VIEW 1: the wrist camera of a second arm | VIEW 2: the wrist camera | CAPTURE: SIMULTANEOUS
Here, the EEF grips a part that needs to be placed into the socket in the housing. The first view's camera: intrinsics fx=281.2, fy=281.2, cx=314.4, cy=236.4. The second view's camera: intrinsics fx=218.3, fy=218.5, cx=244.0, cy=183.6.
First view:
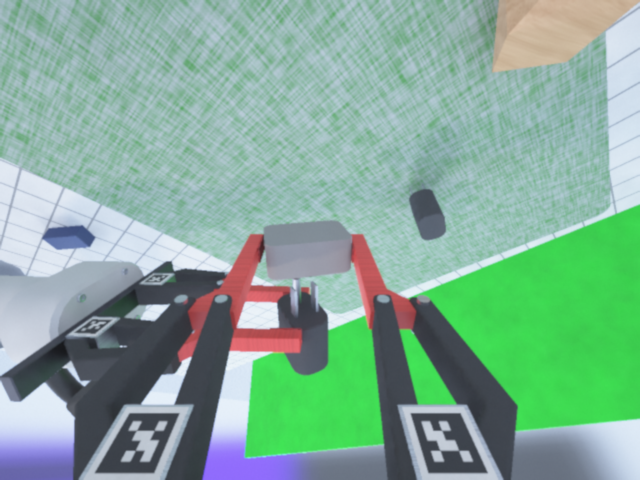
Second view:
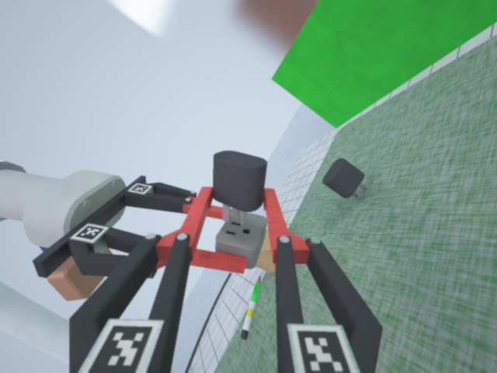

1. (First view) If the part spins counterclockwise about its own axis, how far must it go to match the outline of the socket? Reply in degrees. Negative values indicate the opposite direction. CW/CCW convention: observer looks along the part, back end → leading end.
16
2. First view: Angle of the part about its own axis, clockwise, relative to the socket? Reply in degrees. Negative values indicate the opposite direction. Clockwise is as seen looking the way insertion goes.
16
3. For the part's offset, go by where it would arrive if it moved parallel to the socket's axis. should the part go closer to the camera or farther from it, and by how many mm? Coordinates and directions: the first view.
farther from the camera, 3.3 mm
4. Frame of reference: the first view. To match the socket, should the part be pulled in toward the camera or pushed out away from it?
Pushed out
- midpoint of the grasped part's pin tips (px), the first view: (300, 281)
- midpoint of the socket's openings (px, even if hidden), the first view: (299, 266)
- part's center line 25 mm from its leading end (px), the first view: (301, 317)
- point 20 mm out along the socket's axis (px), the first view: (300, 295)
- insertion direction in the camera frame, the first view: [-0.02, -0.93, -0.36]
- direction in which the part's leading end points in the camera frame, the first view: [-0.02, -0.93, -0.36]
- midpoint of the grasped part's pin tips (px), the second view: (236, 220)
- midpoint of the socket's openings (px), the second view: (239, 229)
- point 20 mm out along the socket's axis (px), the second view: (241, 208)
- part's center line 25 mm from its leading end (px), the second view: (237, 192)
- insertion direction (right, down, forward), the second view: [-0.07, 0.90, 0.43]
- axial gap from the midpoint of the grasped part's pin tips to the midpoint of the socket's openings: 8.4 mm
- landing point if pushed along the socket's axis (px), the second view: (235, 228)
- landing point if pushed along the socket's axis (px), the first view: (299, 268)
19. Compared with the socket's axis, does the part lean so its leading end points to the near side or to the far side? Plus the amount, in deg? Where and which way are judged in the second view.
0°
